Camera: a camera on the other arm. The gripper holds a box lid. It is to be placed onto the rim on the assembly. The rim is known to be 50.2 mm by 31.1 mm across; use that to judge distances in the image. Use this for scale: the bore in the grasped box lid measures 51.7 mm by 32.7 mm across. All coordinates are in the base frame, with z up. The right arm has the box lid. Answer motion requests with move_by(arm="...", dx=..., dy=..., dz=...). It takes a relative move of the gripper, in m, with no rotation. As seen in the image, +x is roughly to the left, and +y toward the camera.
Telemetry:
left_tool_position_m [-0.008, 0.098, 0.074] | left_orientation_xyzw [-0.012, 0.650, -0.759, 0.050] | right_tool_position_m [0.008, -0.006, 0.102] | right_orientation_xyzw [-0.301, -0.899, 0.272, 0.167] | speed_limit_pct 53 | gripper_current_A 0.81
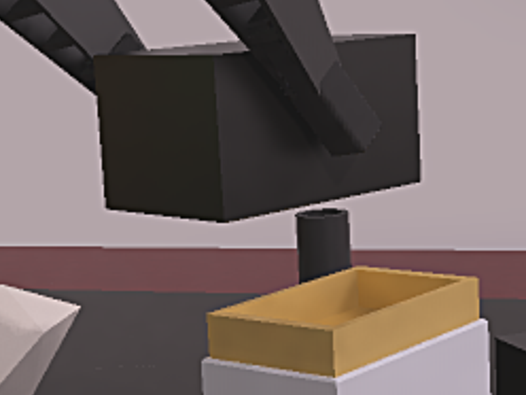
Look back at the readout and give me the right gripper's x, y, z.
[0.008, -0.006, 0.102]

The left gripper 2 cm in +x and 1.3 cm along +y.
move_by(arm="left", dx=0.020, dy=0.013, dz=0.000)
